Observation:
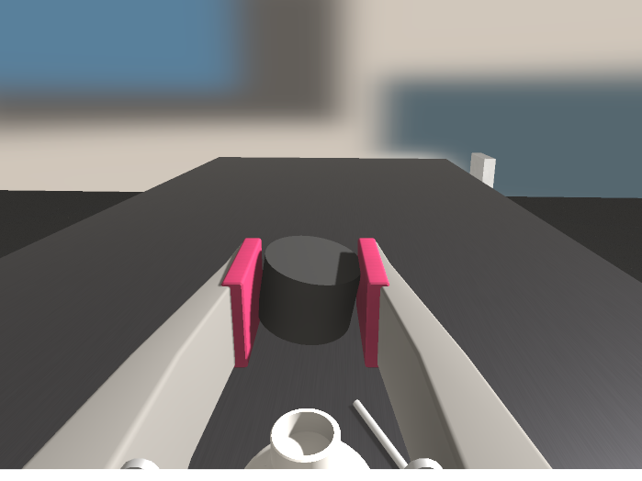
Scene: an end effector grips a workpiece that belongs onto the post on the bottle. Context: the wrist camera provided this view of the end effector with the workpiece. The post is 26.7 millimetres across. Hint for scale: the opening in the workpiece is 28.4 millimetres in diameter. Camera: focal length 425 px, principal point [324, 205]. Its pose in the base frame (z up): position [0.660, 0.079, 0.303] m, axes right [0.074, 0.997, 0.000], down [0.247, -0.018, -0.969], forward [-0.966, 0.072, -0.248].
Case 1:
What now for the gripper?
Swing the workpiece's upper end 9 degrees left and 7 degrees away from the camera, pivoting on its leading end. Shift the workpiece 1 mm away from the camera. Then guide it straight on.
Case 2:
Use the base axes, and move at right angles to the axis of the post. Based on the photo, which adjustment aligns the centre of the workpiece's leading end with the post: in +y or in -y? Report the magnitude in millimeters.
0 mm
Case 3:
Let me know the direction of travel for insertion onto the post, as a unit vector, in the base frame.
[0.00, 0.00, -1.00]
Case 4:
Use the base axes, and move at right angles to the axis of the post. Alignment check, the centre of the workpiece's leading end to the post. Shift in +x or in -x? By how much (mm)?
-x, 1 mm
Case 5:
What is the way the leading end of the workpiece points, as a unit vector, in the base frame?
[-0.13, -0.16, -0.98]
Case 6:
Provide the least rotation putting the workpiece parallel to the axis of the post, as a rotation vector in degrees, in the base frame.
[9, -8, 0]
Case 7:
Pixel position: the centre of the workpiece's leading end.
[304, 314]
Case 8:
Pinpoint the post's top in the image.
[305, 432]
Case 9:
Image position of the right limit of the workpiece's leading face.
[349, 319]
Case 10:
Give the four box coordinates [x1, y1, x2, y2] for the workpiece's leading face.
[257, 288, 349, 345]
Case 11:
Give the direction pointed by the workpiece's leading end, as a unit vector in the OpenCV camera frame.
[-0.17, 0.92, 0.36]
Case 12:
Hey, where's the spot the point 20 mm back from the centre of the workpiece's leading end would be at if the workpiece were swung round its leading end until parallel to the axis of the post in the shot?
[303, 260]
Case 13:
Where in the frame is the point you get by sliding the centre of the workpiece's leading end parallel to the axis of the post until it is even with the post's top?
[305, 433]
